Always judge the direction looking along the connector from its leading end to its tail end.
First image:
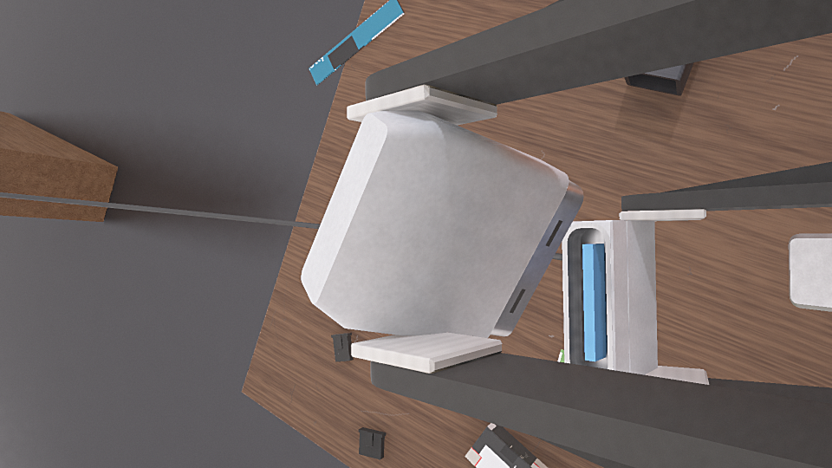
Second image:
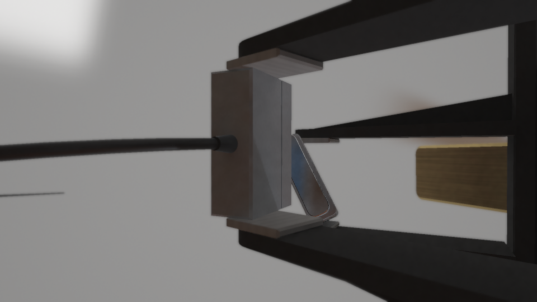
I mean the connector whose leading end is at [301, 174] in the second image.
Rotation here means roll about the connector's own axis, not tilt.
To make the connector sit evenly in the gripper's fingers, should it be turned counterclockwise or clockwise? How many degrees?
Clockwise, 27.5°
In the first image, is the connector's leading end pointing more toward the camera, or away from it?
Away
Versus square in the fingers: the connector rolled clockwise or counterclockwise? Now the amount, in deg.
Counterclockwise, 27.5°
